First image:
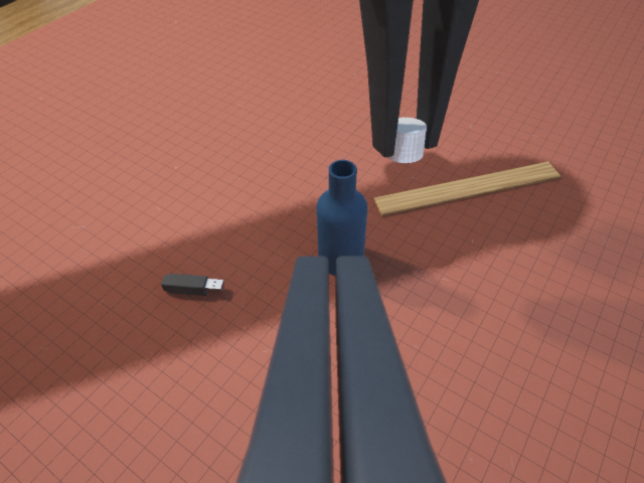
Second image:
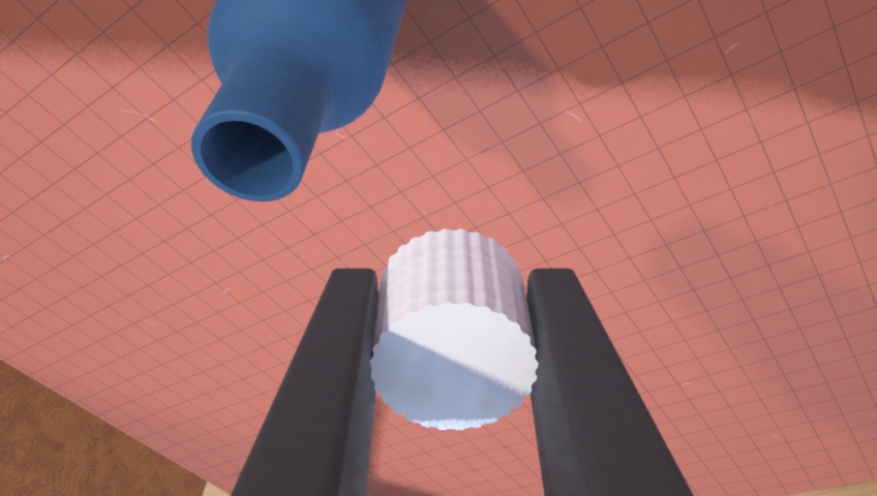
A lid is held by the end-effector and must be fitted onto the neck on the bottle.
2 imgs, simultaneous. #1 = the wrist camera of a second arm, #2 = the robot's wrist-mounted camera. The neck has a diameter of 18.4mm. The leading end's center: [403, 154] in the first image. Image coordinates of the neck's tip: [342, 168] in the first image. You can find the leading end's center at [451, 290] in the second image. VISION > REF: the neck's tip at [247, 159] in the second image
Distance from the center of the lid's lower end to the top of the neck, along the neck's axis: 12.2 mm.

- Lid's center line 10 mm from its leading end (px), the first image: [405, 139]
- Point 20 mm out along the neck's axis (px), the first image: [343, 143]
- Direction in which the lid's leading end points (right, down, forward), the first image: [0.02, 0.80, 0.60]
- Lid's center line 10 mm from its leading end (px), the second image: [452, 329]
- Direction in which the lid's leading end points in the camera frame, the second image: [0.00, -0.52, 0.85]
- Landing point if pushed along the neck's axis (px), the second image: [456, 238]
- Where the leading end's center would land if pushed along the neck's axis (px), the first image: [401, 169]
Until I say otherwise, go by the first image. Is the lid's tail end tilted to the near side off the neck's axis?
No
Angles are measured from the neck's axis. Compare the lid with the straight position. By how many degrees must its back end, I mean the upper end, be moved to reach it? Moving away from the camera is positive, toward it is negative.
-13°
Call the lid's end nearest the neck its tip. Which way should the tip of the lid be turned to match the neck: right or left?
Left
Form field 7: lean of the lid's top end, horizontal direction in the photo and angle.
Left, 2°
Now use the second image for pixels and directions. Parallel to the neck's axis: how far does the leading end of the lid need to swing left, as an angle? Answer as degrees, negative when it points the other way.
-1
